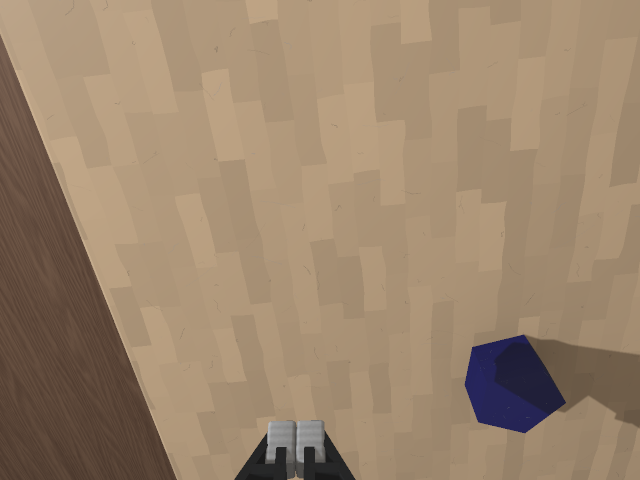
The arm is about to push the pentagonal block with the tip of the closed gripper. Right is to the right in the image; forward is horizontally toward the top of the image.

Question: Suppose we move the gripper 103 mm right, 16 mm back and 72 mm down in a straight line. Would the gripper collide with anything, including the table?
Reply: No.
